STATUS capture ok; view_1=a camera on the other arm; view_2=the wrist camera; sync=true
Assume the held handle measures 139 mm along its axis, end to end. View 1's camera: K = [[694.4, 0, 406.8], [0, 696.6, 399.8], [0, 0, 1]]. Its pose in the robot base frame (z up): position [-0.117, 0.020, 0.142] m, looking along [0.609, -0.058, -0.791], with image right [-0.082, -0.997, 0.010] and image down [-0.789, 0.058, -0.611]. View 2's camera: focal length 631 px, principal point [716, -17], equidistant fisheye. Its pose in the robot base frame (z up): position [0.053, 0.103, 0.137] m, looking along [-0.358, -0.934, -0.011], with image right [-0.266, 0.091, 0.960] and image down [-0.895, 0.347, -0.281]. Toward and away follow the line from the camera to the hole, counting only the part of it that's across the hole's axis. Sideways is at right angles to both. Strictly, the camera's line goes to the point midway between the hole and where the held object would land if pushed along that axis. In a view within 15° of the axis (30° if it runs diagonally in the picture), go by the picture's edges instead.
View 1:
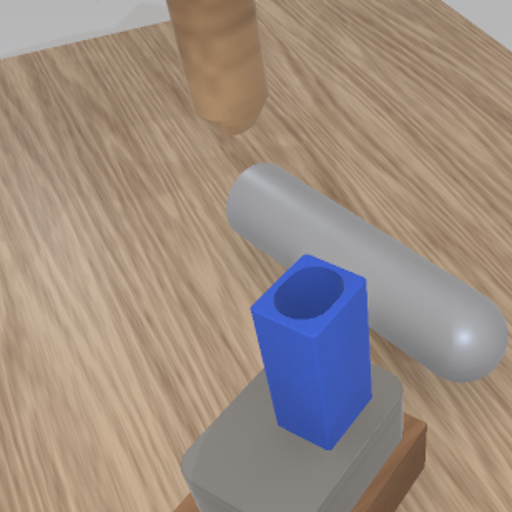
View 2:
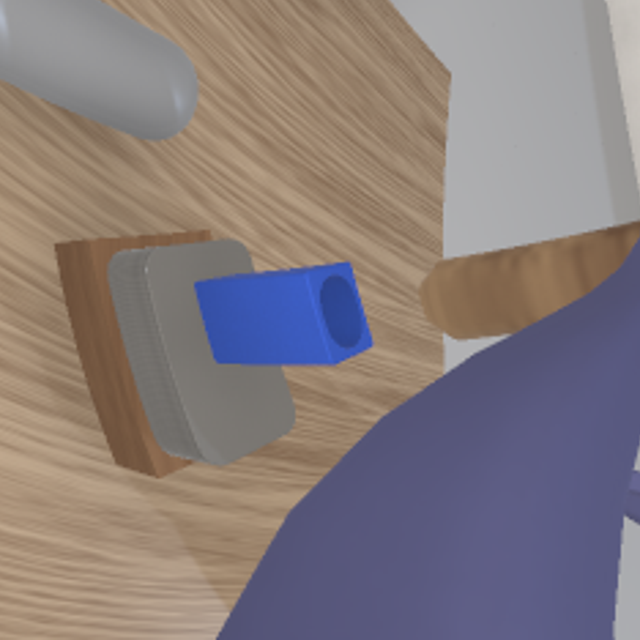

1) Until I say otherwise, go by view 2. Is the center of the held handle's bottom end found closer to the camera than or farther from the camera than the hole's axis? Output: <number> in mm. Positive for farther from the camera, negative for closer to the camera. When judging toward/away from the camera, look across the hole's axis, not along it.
-12.4
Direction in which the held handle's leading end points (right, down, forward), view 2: [-0.96, 0.28, 0.01]
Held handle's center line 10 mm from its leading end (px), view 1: [223, 61]
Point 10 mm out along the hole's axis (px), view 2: [380, 308]
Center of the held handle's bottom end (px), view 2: [431, 302]
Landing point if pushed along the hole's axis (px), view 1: [264, 264]
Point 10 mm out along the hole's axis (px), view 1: [303, 251]
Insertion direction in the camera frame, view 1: [-0.01, 0.61, 0.79]
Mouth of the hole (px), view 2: [341, 311]
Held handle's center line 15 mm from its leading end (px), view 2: [513, 290]
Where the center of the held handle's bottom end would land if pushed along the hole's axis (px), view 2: [299, 314]
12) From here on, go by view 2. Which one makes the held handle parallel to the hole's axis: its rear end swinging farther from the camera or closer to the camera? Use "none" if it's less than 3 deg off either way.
none
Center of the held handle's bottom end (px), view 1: [235, 122]
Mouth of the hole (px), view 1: [309, 292]
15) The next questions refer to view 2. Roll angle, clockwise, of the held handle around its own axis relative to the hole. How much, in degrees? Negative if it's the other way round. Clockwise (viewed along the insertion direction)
0.0
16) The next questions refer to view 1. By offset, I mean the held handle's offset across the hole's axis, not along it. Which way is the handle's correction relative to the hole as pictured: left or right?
Right
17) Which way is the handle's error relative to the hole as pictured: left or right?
Left
